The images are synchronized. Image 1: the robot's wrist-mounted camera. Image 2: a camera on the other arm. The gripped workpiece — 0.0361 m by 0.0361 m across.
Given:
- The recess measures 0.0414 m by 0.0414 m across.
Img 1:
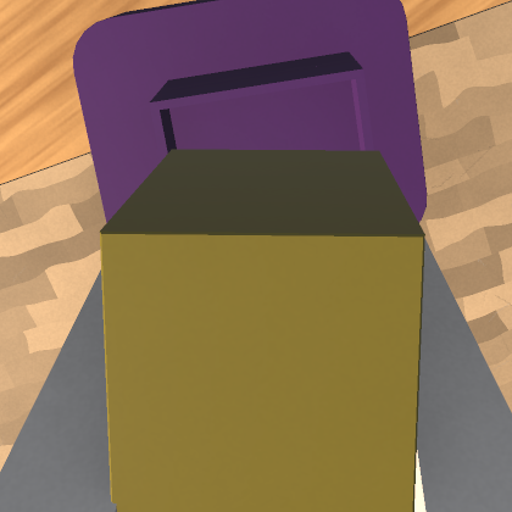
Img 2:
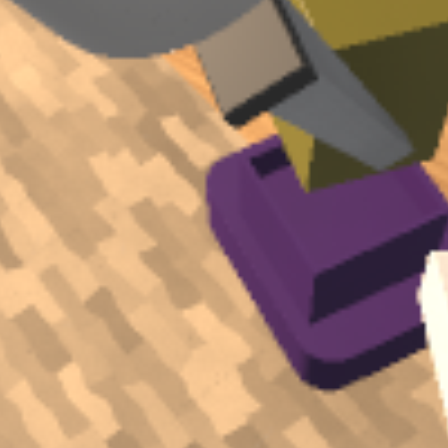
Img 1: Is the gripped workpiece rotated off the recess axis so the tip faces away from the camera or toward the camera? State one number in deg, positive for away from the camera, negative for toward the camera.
3
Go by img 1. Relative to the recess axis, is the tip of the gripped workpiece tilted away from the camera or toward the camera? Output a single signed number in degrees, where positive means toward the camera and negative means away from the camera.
-3
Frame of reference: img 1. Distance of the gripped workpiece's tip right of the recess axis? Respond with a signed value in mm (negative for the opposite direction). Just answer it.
0
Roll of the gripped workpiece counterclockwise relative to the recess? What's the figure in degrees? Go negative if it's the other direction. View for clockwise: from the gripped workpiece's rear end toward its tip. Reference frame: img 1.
-9
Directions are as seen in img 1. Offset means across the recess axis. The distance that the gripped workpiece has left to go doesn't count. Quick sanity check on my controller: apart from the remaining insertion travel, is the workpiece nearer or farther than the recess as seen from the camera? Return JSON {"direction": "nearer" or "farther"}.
{"direction": "farther"}
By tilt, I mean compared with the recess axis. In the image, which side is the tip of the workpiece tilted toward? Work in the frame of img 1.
Right
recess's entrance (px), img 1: (272, 189)
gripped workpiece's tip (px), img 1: (274, 249)
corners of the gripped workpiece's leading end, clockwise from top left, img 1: (171, 149), (379, 150), (373, 345), (176, 343)
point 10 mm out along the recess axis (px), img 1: (272, 202)
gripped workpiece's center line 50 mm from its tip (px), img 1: (263, 366)
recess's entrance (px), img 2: (343, 183)
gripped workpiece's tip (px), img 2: (344, 124)
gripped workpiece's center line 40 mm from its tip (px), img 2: (362, 23)
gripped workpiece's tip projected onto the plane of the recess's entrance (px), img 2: (335, 186)
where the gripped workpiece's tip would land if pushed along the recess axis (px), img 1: (274, 200)
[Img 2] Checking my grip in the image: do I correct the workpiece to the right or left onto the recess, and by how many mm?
Right, 2 mm
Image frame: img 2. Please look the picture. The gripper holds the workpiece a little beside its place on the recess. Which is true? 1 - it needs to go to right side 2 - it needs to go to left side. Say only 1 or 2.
1
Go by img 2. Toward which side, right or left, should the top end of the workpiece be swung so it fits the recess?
left
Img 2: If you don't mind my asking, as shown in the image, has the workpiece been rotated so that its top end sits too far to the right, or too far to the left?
Its top end sits 2° too far to the right.
